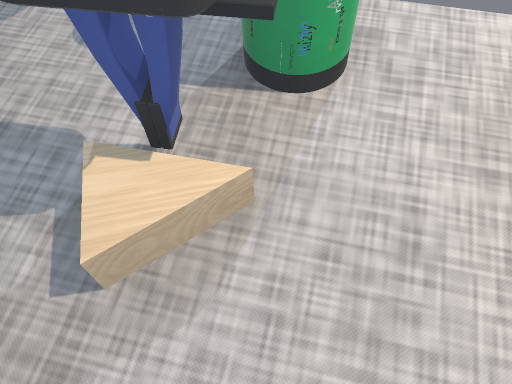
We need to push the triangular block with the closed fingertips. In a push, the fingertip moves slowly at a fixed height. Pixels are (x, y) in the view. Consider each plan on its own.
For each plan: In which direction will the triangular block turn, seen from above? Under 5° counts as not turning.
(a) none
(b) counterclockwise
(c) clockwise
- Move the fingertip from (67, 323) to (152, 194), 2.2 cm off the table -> c
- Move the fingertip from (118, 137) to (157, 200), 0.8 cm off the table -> a
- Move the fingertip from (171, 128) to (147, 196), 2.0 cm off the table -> a
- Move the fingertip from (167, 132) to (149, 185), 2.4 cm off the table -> a
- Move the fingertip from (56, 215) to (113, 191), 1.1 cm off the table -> c
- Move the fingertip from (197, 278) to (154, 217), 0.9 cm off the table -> a
